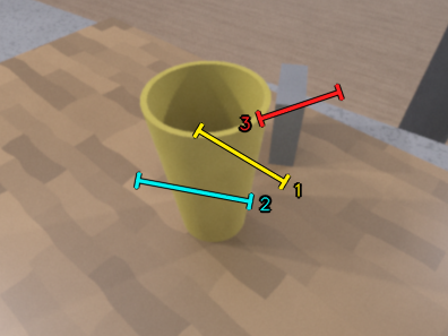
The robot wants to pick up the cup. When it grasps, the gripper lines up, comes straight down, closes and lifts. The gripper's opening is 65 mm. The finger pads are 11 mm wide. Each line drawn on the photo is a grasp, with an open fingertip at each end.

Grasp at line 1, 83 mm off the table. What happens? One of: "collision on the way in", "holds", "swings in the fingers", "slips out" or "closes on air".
holds
